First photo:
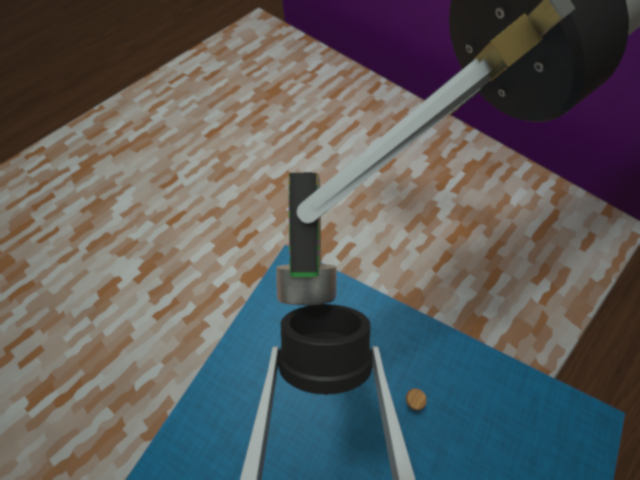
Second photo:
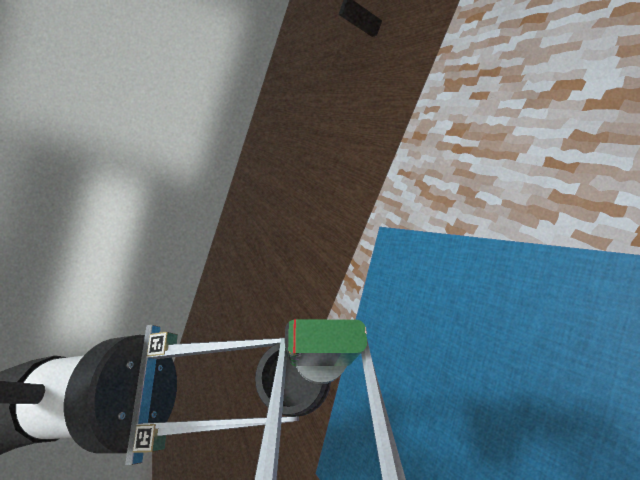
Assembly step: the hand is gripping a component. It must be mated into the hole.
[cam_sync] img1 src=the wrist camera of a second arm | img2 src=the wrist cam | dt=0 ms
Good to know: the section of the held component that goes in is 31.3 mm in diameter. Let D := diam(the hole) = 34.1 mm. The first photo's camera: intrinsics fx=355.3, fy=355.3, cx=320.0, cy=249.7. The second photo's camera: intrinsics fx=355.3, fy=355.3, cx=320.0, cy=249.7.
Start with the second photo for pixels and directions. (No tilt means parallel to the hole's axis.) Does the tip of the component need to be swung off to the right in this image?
Yes.
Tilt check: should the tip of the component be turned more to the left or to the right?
right
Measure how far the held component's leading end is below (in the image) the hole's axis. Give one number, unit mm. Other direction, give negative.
-10.5
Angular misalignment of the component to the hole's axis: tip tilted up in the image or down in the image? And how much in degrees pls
down, 1 deg
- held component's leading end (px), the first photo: [306, 299]
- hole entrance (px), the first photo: [325, 321]
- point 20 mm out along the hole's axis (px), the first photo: [325, 281]
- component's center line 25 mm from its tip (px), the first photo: [306, 251]
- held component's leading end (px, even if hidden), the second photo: [320, 356]
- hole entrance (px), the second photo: [288, 376]
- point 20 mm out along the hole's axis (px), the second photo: [280, 373]
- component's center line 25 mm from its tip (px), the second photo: [322, 350]
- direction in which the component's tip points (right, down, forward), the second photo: [-0.04, 0.42, 0.91]
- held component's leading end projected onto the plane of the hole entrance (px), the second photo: [321, 357]
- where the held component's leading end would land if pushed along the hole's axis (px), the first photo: [306, 304]
